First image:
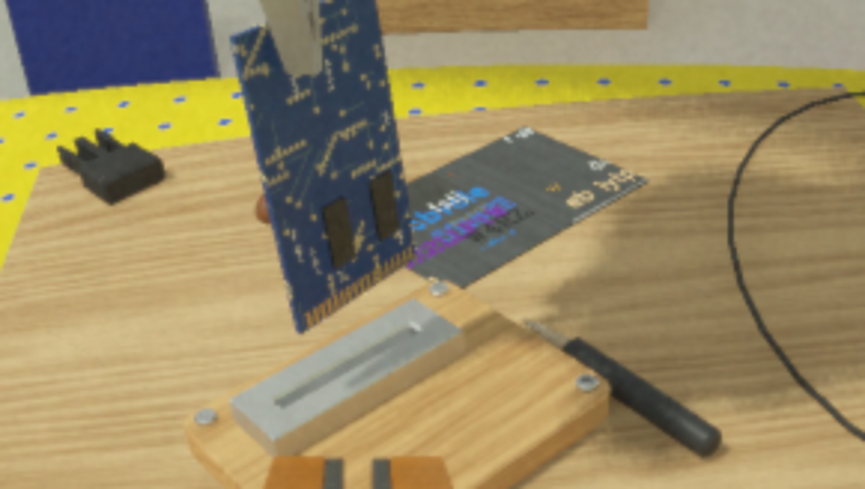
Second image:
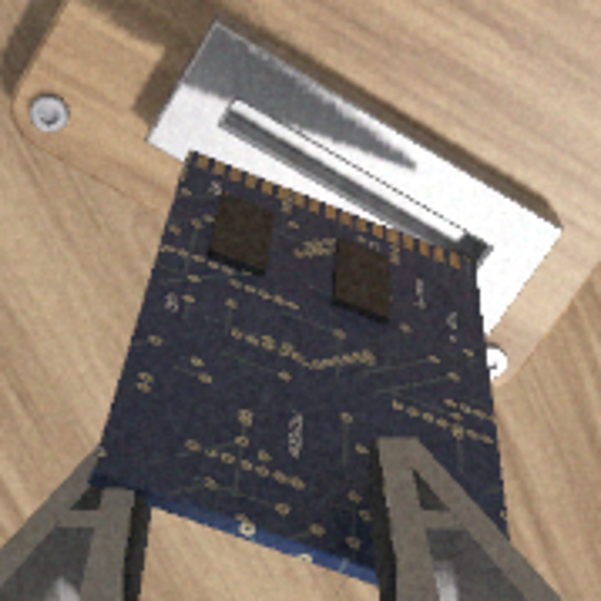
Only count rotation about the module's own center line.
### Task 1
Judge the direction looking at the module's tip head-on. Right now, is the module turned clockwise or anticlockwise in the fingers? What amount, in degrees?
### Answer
21° anticlockwise

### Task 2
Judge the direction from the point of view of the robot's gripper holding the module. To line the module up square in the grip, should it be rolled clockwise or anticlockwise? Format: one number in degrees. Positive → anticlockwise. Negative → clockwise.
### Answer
21

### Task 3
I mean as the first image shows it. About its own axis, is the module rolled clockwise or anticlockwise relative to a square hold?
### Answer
Clockwise
